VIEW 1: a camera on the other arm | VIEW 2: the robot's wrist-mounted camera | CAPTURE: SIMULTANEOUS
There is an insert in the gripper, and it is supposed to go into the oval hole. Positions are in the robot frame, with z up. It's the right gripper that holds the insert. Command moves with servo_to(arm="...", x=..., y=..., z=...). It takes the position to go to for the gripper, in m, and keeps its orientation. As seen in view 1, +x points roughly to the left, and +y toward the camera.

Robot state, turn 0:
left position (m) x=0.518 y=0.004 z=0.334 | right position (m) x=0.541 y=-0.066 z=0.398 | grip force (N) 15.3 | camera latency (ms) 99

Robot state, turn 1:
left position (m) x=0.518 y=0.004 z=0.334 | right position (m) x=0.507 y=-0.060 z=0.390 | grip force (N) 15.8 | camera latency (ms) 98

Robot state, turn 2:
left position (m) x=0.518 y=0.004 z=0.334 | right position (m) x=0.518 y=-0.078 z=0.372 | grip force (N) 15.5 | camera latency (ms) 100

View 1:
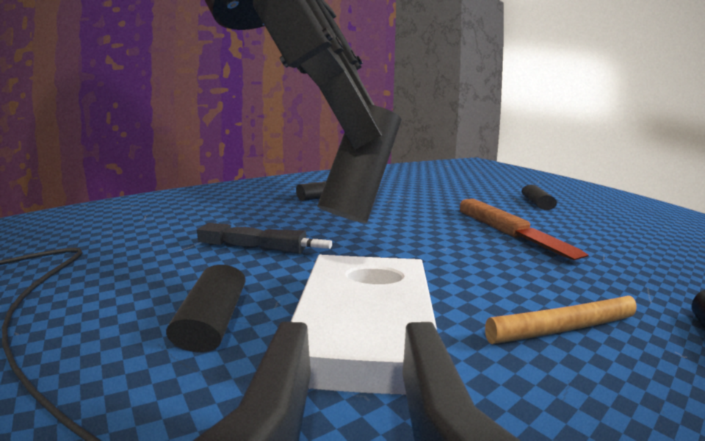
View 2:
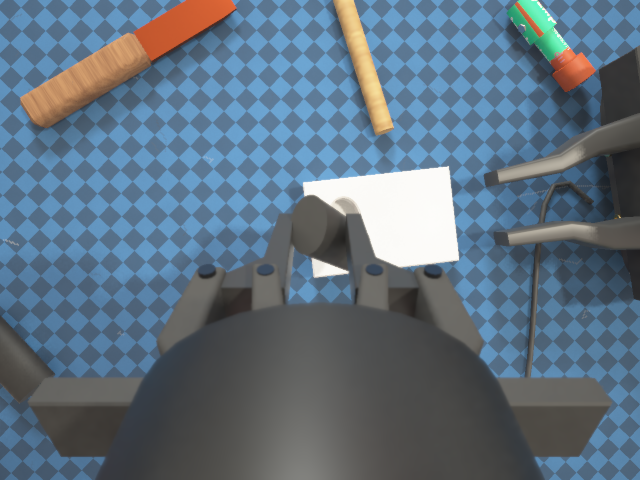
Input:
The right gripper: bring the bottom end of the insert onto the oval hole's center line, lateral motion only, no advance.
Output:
servo_to(arm="right", x=0.505, y=-0.079, z=0.372)
